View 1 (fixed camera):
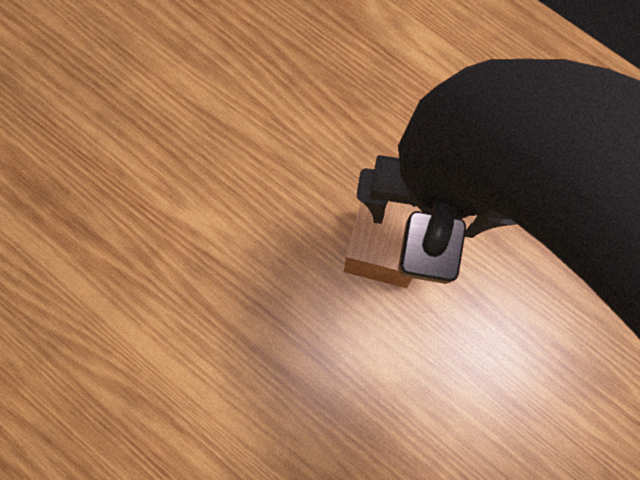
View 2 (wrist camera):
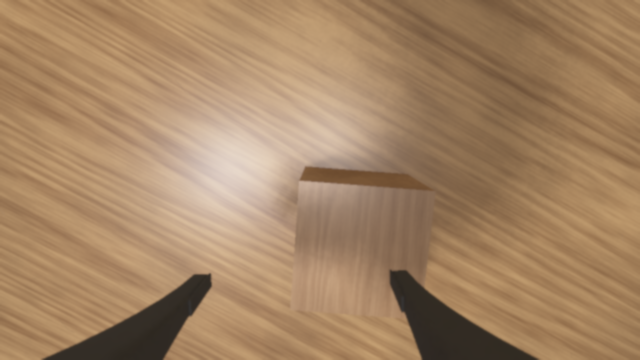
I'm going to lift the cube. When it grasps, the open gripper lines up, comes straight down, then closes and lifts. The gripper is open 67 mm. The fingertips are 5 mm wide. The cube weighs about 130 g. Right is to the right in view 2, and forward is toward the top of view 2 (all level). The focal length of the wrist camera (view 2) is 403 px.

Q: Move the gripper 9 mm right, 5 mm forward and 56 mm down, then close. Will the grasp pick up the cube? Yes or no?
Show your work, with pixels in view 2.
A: Open fingertips: (259, 227) and (390, 225)
Their height above the table: 31 mm
Way in: a finger hits the cube at (401, 235).
Answer: No

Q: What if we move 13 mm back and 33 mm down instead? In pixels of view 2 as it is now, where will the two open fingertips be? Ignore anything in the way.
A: (232, 279) and (377, 276)

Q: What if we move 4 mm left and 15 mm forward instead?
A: (199, 242) and (379, 238)

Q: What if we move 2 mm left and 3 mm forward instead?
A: (206, 273) and (384, 269)

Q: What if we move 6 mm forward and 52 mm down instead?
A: (239, 228) and (372, 226)

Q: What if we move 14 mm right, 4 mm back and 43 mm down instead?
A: (264, 252) and (403, 250)

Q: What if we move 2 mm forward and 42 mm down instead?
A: (235, 241) and (375, 238)

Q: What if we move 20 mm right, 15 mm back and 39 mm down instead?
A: (277, 277) and (417, 274)
